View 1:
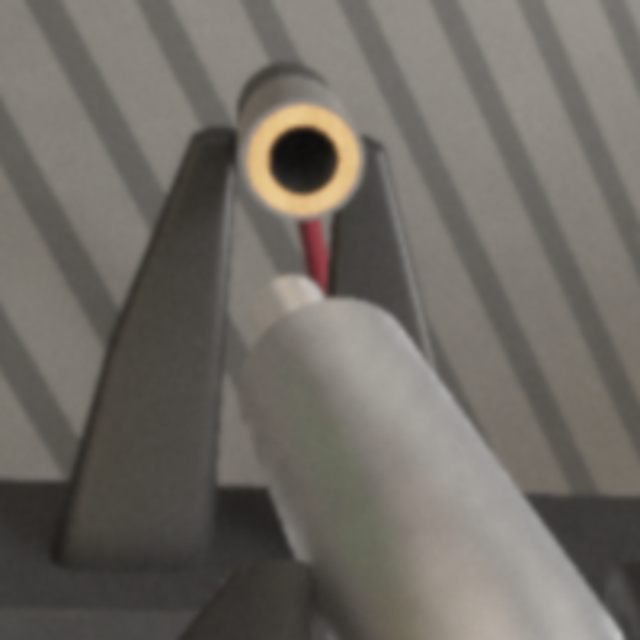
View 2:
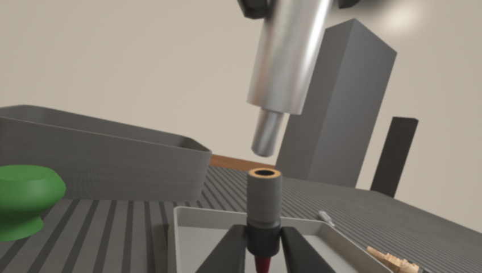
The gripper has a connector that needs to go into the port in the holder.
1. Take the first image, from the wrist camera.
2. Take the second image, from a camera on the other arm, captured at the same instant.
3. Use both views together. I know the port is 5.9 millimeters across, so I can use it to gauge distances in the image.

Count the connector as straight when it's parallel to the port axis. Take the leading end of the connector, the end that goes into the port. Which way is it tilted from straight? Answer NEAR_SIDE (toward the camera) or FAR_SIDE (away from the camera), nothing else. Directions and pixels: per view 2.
FAR_SIDE
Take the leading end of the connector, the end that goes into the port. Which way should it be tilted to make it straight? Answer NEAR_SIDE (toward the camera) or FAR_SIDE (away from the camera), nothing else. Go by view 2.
NEAR_SIDE
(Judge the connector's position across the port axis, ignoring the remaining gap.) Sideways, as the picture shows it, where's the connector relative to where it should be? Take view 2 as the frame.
Too far left
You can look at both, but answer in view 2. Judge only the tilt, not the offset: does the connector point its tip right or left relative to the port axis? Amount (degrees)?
12 degrees left
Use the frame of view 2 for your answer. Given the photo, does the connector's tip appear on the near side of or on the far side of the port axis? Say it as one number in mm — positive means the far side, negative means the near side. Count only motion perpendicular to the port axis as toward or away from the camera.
-9.5
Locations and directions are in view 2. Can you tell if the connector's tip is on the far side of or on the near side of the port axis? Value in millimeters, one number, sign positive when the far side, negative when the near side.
-9.5
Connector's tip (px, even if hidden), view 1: (284, 304)
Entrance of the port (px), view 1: (303, 160)
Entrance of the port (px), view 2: (264, 172)
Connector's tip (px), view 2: (261, 154)
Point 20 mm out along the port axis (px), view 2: (266, 101)
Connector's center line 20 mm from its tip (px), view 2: (283, 65)
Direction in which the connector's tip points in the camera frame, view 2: [-0.20, 0.95, 0.25]
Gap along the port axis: 7.3 mm
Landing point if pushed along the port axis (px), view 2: (260, 184)
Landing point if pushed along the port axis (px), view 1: (278, 273)
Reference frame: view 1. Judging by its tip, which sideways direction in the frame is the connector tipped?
Left
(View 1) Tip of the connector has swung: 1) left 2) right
1
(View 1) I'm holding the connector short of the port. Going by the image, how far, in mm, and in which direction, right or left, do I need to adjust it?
4.1 mm, right
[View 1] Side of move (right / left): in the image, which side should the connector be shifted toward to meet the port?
Right
